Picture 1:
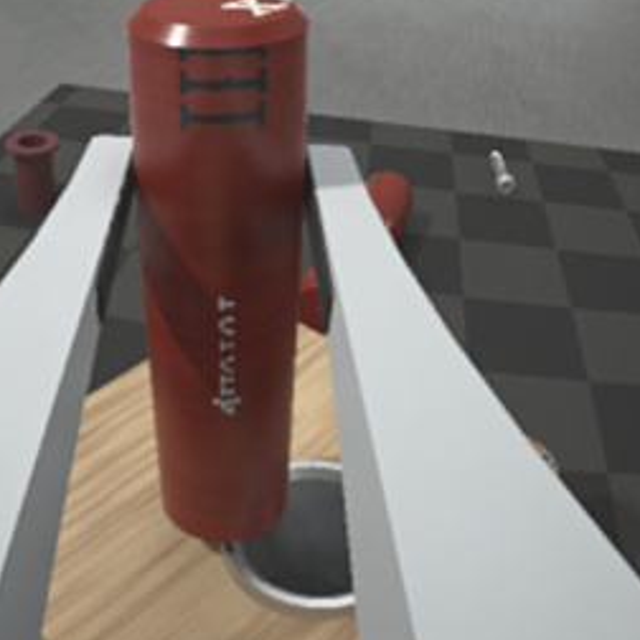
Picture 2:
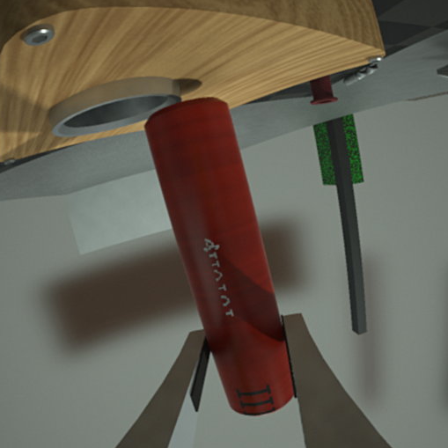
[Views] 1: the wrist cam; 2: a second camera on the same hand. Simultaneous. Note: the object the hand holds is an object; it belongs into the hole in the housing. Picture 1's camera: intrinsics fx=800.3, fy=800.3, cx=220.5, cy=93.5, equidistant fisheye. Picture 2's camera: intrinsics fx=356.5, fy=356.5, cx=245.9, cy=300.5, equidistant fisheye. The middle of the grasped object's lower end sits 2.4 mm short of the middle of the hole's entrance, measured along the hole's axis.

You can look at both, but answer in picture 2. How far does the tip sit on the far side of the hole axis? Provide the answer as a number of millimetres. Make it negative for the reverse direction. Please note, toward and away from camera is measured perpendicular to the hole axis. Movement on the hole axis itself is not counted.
1

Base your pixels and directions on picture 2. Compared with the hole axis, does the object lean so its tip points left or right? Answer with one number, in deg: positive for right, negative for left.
-3

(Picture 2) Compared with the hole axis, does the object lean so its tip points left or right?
left

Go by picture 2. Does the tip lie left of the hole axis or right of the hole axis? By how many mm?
right, 19 mm
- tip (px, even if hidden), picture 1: [224, 500]
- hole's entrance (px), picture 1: [317, 529]
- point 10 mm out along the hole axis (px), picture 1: [323, 497]
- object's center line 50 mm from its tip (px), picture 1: [221, 301]
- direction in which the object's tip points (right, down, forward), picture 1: [0.01, 0.93, 0.37]
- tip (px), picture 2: [184, 108]
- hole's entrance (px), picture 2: [117, 116]
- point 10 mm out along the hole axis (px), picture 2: [124, 149]
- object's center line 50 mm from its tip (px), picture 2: [227, 270]
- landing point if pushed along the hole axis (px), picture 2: [182, 101]
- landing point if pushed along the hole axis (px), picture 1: [224, 507]

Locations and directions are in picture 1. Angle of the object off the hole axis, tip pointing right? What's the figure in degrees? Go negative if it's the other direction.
3

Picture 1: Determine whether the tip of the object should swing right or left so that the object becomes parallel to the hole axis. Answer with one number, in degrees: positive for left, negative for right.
3
